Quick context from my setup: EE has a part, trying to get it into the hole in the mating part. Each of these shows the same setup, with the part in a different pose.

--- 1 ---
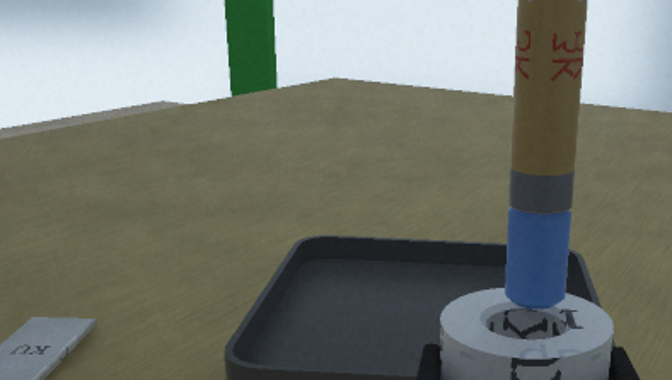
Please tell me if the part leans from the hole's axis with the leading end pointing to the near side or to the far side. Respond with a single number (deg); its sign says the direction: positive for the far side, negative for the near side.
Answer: 0.0
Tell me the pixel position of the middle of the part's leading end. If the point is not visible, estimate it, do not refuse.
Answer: (534, 300)
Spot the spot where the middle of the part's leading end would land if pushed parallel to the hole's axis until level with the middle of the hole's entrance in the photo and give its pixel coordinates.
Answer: (533, 320)
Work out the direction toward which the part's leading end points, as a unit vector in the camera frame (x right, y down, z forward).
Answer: [-0.01, 0.92, 0.39]
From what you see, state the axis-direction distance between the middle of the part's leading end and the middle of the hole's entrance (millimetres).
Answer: 3 mm

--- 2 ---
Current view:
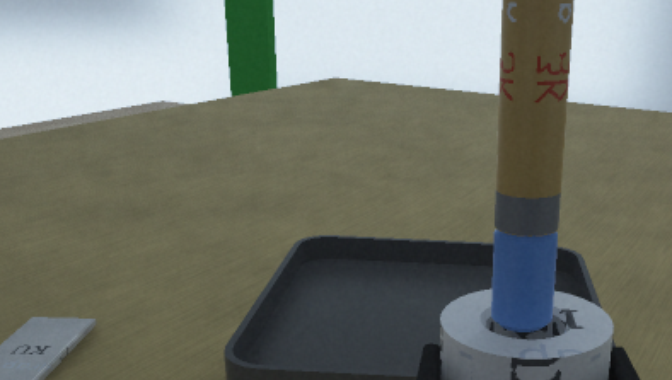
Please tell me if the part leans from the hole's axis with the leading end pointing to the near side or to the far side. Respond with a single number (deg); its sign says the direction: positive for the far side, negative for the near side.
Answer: 0.0
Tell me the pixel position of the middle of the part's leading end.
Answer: (521, 322)
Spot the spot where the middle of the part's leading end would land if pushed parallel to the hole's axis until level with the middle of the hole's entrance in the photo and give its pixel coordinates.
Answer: (521, 327)
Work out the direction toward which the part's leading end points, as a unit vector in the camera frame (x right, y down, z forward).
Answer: [-0.01, 0.92, 0.39]
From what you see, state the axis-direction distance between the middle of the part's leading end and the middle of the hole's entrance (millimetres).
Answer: 1 mm

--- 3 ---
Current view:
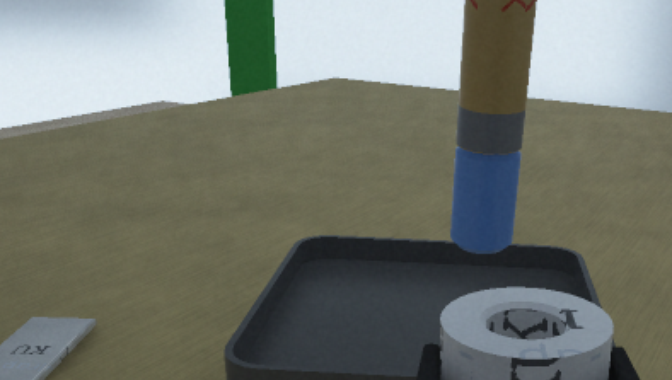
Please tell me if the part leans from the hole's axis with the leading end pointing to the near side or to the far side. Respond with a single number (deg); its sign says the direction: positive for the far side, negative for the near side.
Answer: 4.9
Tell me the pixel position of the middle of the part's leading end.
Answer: (480, 244)
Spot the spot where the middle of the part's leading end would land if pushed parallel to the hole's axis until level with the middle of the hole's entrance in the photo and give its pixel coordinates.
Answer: (478, 320)
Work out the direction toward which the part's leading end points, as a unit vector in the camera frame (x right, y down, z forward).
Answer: [-0.05, 0.88, 0.47]
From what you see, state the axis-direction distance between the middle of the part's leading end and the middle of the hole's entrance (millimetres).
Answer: 12 mm

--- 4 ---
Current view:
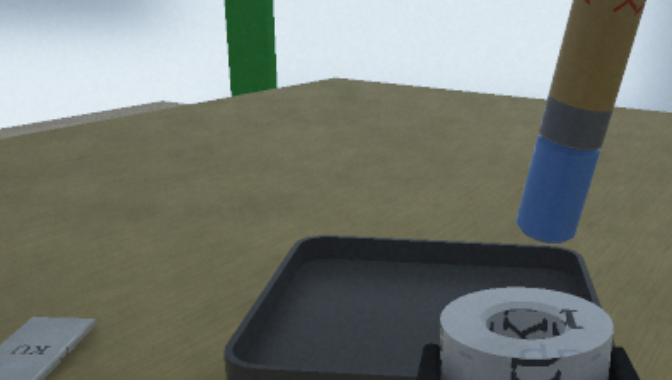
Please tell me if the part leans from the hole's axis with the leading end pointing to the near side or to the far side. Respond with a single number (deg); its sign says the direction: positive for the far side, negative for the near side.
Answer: 5.7
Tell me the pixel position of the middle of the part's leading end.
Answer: (543, 233)
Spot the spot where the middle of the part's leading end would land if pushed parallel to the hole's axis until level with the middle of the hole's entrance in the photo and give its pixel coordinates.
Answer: (538, 313)
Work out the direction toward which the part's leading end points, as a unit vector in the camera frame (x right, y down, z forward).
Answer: [-0.19, 0.85, 0.50]
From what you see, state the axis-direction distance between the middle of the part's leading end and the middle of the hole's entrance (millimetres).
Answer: 13 mm

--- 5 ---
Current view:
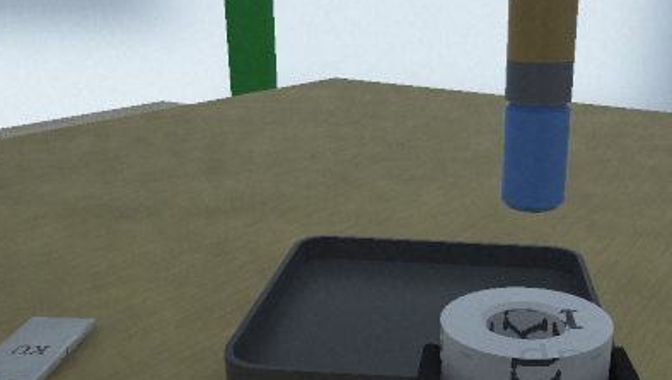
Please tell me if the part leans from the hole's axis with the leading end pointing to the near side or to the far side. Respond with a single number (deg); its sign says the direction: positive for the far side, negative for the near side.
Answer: 0.0
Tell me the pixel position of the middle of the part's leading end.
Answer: (532, 205)
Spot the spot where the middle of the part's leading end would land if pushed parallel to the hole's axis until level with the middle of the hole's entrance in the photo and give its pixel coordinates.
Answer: (526, 319)
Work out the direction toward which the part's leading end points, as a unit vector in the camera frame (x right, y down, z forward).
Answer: [-0.01, 0.92, 0.39]
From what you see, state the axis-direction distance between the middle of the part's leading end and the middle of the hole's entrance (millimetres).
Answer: 17 mm

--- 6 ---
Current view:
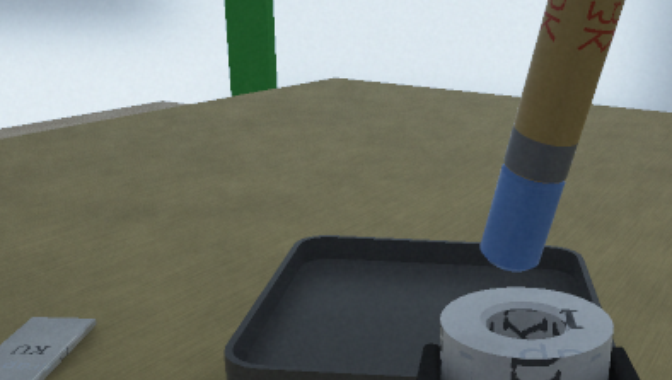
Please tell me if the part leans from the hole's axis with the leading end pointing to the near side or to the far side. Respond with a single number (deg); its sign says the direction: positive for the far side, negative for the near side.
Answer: 10.0
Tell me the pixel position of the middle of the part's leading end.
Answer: (508, 258)
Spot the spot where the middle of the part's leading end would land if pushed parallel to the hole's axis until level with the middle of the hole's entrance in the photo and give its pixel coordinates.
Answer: (505, 318)
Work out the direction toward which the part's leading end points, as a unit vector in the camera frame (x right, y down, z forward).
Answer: [-0.21, 0.81, 0.55]
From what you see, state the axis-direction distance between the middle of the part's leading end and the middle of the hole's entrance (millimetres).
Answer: 9 mm

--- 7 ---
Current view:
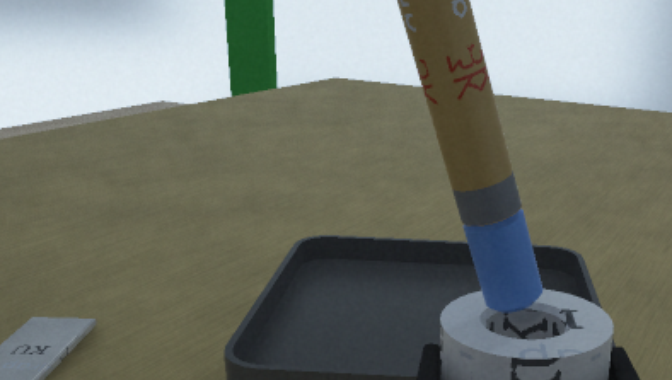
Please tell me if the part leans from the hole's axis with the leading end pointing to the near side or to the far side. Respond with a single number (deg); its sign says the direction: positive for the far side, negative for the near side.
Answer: 5.0
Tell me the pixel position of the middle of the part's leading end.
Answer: (515, 301)
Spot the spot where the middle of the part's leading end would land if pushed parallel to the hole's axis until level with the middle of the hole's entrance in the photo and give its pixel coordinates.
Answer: (514, 315)
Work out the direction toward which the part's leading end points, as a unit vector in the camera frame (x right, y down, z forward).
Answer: [0.28, 0.86, 0.43]
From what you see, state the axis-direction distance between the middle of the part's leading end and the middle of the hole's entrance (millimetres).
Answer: 2 mm

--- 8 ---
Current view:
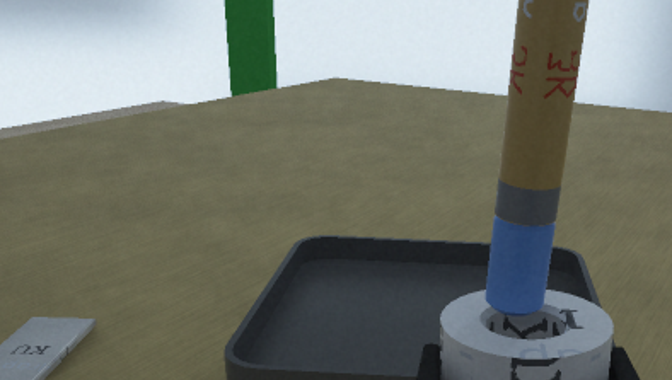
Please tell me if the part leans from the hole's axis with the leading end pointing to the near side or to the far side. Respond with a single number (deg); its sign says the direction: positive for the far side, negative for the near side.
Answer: 3.1
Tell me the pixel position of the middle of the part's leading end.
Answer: (513, 305)
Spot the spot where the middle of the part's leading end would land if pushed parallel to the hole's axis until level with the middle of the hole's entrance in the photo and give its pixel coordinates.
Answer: (513, 314)
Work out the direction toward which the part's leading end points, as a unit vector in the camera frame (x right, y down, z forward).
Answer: [-0.08, 0.89, 0.45]
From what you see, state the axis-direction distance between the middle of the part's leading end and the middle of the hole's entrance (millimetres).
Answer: 1 mm
